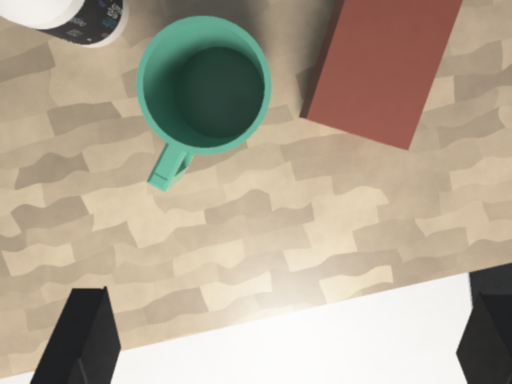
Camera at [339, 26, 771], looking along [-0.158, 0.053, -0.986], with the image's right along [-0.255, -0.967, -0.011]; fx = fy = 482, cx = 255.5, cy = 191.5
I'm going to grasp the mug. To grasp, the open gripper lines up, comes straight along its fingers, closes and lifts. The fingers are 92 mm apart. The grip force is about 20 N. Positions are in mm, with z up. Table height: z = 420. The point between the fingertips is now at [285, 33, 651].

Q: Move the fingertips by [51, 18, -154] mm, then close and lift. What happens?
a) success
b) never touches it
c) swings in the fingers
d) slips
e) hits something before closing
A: a

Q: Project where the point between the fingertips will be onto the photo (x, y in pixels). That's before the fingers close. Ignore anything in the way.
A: [220, 127]
